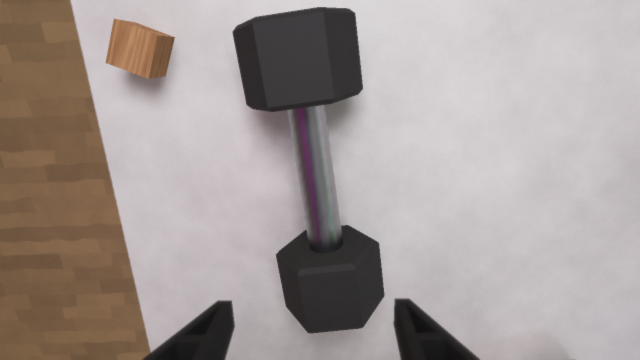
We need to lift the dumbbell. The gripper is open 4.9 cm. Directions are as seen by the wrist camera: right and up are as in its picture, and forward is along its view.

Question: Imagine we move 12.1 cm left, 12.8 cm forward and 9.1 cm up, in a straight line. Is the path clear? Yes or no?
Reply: Yes

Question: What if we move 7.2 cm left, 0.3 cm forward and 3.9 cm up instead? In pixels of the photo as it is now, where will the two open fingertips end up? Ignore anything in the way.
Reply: (7, 185) and (161, 182)
